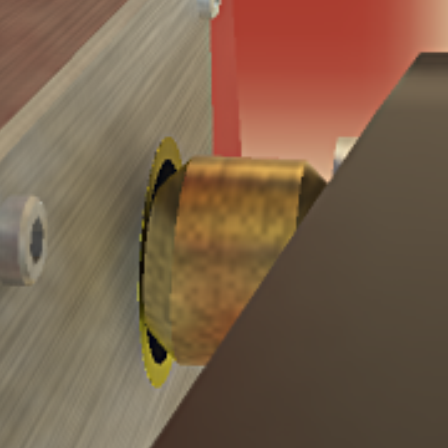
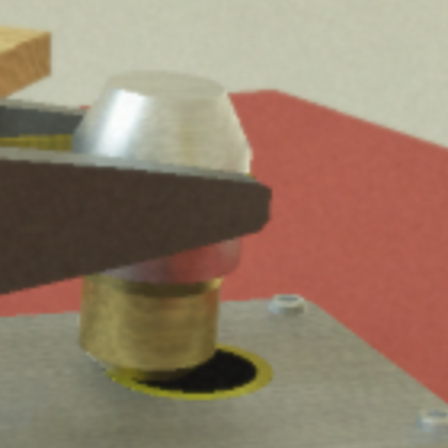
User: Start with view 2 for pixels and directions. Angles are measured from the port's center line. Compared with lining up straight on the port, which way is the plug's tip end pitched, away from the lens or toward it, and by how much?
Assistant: Away from the lens, 2°
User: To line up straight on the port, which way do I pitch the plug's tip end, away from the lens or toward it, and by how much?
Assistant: Toward the lens, 2°
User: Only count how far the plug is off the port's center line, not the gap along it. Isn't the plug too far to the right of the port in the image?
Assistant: No
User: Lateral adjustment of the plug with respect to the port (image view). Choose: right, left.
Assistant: Right
